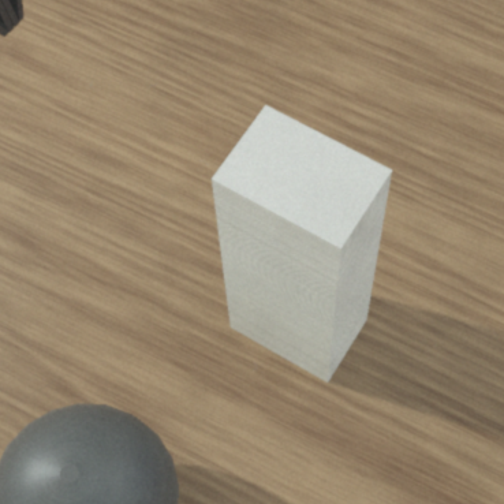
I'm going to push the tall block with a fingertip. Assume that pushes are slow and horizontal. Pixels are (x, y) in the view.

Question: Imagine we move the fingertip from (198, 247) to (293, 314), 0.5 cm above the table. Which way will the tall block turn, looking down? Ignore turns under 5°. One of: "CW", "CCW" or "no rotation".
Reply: no rotation
